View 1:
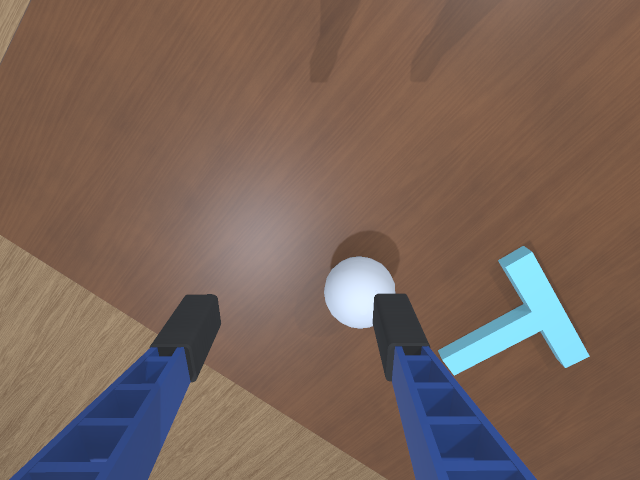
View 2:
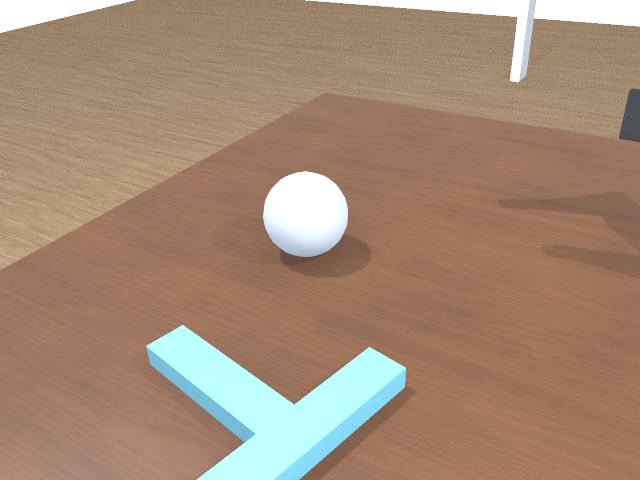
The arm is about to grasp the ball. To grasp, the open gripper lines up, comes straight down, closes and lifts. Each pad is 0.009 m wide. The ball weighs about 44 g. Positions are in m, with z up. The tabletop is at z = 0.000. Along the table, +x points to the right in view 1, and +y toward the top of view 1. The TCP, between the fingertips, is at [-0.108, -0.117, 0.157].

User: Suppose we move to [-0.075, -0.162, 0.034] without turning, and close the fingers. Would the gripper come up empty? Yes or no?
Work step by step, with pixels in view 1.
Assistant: Open fingertips: [323, 265] and [391, 265]
Their height above the table: 0.034 m
Way in: clear.
The fingers overlap it by 0.007 m from their tips.
They meet a corner or a slope.
That's too steep for friction to hold.
Answer: Yes
